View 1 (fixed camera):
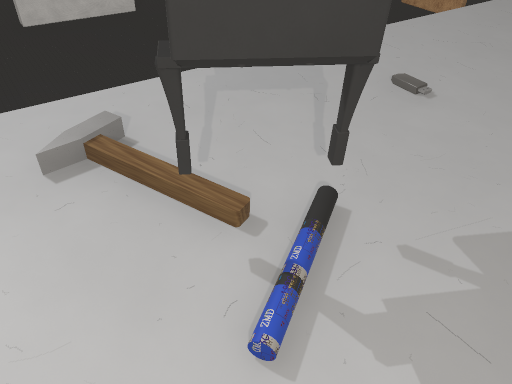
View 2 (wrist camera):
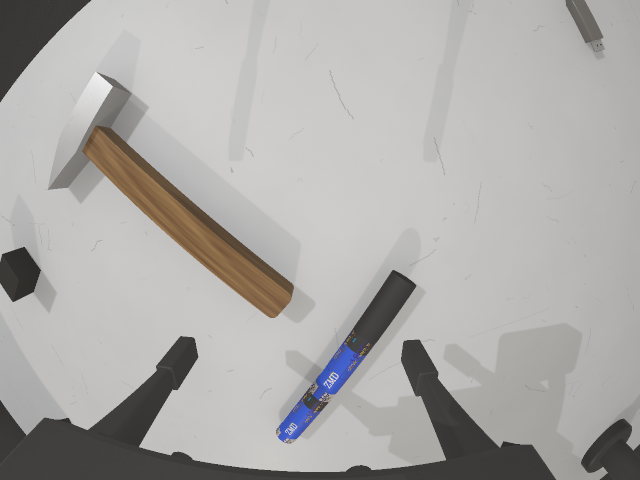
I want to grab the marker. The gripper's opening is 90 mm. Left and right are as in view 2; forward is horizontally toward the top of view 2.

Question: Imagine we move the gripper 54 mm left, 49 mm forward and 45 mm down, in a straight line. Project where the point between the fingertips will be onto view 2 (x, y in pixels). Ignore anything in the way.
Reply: (201, 223)

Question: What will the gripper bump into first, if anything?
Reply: Nothing

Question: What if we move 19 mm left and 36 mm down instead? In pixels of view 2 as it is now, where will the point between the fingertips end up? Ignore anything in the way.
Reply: (266, 316)

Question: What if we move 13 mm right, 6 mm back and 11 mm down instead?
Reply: (327, 351)

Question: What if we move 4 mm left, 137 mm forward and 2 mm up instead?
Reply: (284, 12)
